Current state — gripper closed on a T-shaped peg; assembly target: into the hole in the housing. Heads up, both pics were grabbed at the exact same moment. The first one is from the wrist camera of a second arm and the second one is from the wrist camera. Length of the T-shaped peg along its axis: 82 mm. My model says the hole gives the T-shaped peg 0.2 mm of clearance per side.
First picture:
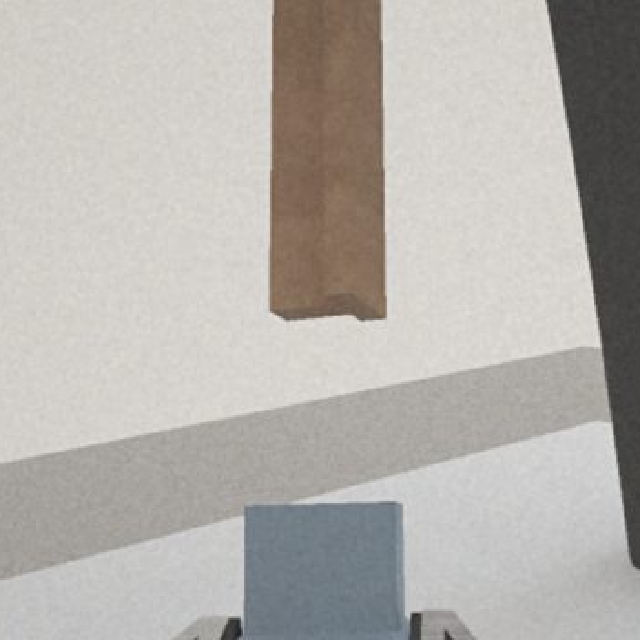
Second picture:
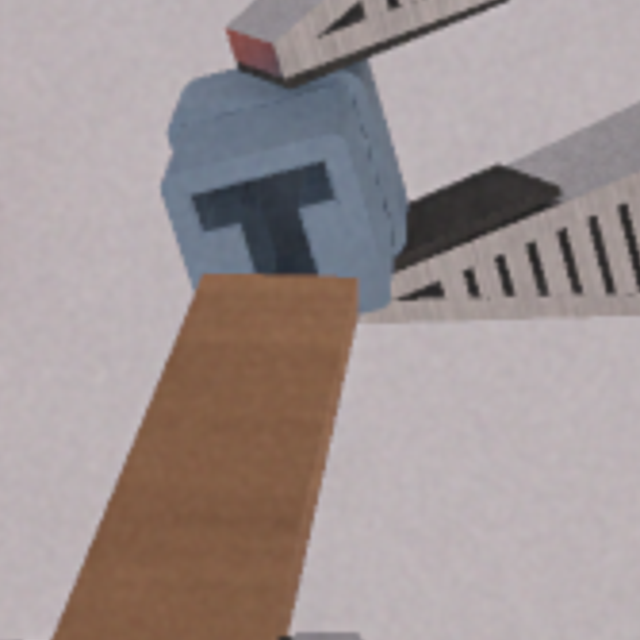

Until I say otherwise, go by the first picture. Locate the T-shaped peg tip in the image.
[323, 311]
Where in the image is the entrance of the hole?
[328, 504]
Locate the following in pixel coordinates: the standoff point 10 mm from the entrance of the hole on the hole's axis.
[328, 437]
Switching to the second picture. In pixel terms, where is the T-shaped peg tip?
[281, 346]
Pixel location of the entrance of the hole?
[276, 243]
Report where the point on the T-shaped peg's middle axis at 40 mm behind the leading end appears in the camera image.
[217, 563]
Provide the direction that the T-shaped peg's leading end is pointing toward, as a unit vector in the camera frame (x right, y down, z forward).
[0.07, -0.34, 0.94]
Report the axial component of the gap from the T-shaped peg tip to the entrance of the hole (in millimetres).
29 mm
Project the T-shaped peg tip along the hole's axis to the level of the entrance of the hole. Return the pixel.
[299, 238]
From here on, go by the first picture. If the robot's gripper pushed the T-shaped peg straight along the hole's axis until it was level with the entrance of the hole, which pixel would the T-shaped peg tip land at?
[325, 504]
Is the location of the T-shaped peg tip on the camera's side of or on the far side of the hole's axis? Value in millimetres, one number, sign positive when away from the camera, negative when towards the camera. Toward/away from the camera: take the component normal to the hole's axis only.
-3
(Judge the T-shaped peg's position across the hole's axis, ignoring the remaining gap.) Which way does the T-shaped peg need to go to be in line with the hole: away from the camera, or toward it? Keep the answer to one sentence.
It needs to go away from the camera.
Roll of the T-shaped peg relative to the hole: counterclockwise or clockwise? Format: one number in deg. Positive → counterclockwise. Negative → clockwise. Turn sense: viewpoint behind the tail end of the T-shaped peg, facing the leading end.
-15.1
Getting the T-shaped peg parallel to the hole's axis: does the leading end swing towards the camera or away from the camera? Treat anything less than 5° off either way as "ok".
ok
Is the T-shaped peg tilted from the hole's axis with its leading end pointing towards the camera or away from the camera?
Towards
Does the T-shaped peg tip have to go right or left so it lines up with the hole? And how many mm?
Right, 1 mm
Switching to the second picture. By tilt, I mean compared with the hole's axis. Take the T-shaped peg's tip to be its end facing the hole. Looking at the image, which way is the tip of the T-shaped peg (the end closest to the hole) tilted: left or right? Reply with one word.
right
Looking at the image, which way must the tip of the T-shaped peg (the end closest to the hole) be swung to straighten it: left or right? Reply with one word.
left
